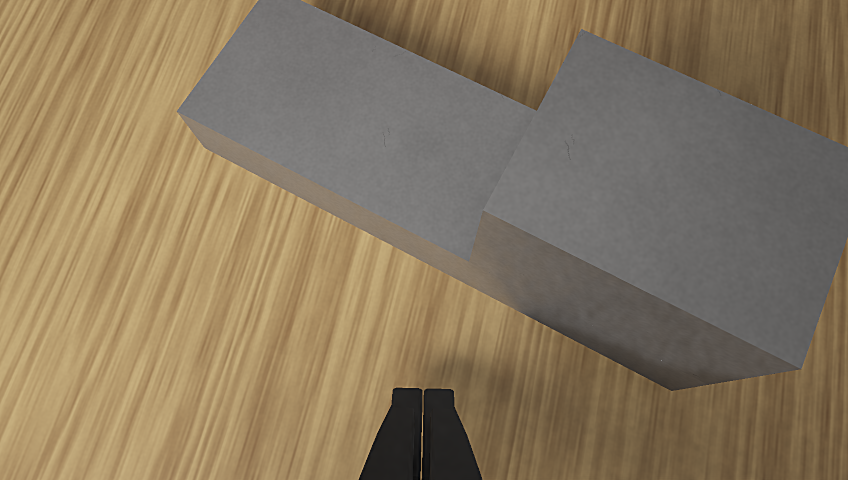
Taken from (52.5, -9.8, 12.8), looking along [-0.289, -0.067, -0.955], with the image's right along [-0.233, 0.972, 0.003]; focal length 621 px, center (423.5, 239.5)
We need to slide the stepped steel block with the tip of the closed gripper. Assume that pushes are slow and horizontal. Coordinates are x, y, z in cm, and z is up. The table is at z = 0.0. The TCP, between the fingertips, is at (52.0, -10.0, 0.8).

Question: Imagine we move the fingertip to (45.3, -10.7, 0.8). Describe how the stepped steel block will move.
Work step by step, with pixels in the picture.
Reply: The push goes from (423, 401) to (461, 86).
In the picture, it goes mostly up.
The center of mass is at (529, 194). Projected to the push's height, it's at (521, 211).
The push's line passes left of the center of mass.
Pushing up, left of the center of mass, turns it clockwise.
Answer: It slides, and turns clockwise by about 40° (seen from above).
